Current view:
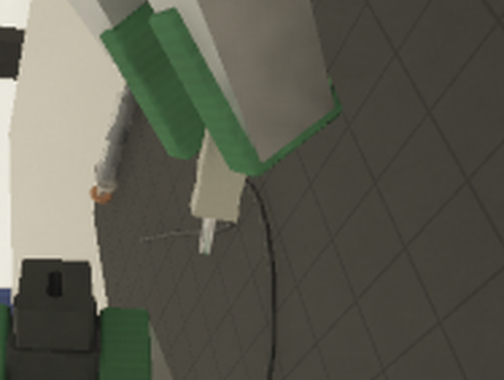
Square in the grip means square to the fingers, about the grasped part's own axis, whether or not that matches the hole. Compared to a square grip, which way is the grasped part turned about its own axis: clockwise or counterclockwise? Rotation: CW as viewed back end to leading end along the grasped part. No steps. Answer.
clockwise
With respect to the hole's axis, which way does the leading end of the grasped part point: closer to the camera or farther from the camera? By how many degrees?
closer, 11°
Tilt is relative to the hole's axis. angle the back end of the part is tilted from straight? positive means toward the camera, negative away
-11°
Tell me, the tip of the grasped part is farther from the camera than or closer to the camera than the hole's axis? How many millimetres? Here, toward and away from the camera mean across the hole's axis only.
farther, 3 mm
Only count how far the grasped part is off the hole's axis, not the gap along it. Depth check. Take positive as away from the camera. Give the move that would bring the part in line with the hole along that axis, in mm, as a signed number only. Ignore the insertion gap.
-3
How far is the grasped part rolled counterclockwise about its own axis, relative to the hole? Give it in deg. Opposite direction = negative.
-10
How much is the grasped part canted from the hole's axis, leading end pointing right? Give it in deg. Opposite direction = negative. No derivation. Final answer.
-3
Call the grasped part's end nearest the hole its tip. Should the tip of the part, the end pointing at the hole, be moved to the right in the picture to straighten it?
Yes
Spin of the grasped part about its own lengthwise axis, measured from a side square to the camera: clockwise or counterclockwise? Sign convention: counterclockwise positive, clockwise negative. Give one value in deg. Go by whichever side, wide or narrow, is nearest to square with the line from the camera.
+5
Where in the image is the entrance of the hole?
[55, 282]
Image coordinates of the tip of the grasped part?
[204, 249]
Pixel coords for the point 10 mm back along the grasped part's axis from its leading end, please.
[216, 187]
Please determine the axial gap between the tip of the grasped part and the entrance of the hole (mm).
7 mm
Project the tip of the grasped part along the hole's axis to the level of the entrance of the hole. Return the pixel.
[198, 288]
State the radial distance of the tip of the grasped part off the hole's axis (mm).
25 mm
